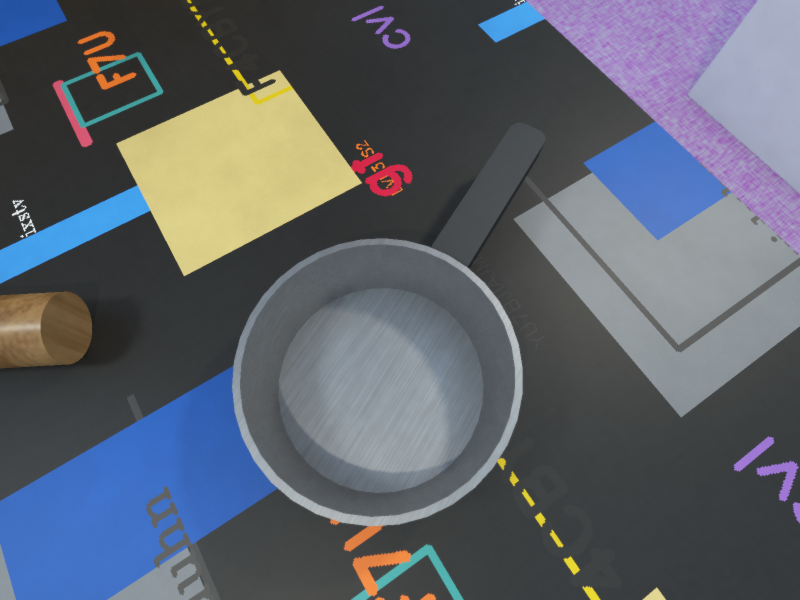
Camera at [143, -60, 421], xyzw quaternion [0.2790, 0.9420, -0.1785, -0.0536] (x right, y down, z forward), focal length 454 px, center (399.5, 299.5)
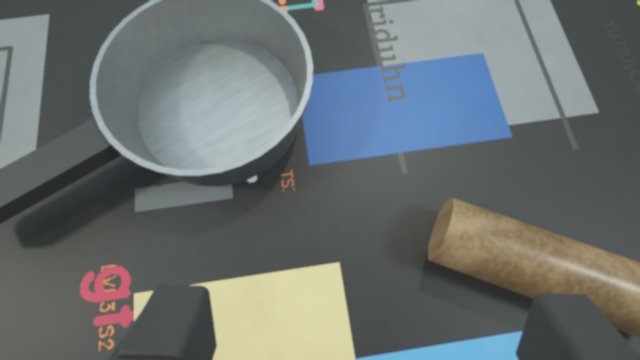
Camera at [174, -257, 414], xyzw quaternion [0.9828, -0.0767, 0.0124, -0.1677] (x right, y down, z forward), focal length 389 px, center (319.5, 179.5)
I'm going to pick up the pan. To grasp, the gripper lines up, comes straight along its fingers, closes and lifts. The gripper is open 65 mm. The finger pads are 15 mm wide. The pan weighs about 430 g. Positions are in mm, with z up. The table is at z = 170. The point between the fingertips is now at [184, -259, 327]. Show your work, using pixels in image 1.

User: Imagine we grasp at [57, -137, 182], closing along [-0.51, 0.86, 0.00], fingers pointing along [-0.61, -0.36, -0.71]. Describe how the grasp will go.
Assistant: Open fingertips: [401, 250] and [503, 295]
Their height above the table: 12 mm
Way in: a finger hits the pan at [510, 348].
Answer: A finger hits the pan on the way in.
